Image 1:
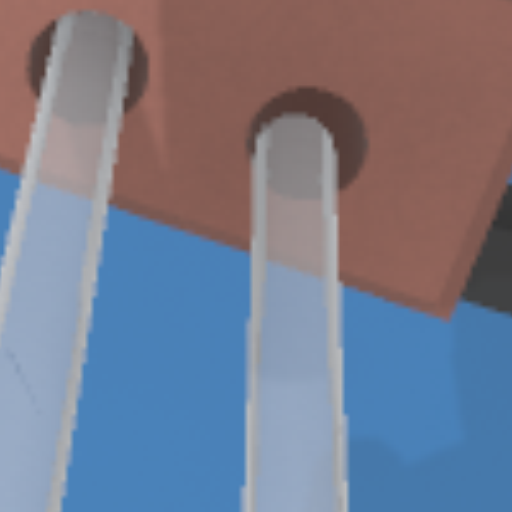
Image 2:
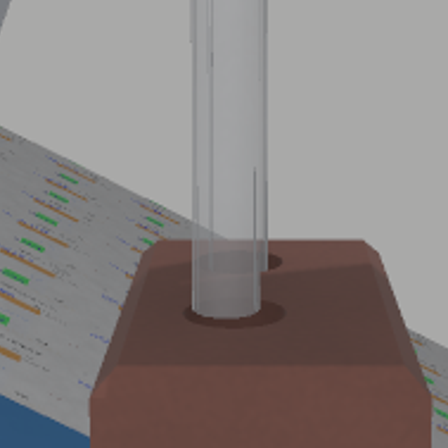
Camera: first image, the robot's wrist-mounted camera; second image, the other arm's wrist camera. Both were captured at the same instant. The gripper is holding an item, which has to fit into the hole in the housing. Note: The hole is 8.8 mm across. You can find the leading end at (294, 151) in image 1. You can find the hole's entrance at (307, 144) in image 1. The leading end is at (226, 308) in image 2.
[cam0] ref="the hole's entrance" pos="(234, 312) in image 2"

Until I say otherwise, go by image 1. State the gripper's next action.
It's lined up and straight, so slide it straight in.

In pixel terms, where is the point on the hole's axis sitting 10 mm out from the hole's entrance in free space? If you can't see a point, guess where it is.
(308, 201)

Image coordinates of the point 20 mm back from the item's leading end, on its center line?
(294, 272)

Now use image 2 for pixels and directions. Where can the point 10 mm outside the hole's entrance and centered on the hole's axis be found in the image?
(234, 195)

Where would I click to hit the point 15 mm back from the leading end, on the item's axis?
(225, 132)

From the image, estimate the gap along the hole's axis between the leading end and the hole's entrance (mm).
0.2

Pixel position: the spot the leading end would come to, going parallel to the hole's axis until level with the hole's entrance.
(226, 310)

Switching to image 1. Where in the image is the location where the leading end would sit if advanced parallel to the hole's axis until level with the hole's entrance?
(294, 150)

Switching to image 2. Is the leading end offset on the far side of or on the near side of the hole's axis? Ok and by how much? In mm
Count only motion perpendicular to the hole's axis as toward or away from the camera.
0.7 mm to the far side

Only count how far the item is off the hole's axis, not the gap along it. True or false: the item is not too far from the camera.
False
